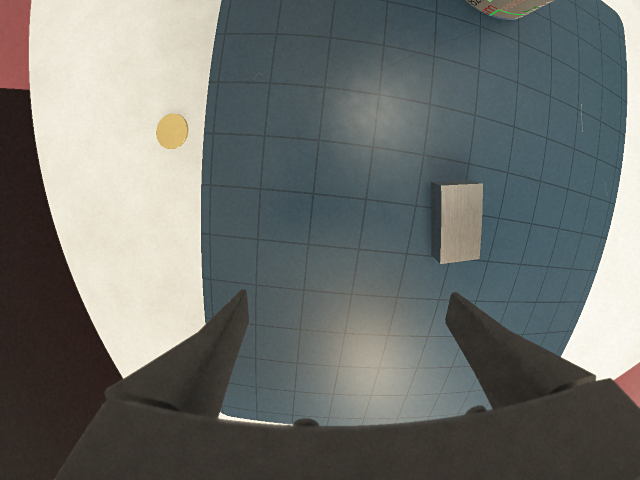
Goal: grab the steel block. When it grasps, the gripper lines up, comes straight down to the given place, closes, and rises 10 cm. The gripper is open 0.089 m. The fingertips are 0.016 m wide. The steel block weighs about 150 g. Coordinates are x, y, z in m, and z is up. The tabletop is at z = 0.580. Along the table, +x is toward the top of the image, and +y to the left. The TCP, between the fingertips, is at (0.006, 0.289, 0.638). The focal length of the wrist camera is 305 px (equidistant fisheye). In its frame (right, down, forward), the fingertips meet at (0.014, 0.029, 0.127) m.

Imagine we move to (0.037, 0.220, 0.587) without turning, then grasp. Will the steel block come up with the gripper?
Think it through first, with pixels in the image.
Open fingertips: (387, 208) and (517, 216)
Their height above the table: 0.007 m
Way in: clear.
The fingers overlap it by 0.009 m from their tips.
Width at the pads: 0.027 m
Once gripped, the pads press on it head-on.
Weight: about 150 g
Center of mass: (456, 220), 0.005 m horizontally from the middle of where it's gripped
The pads can hold that.
Answer: Yes
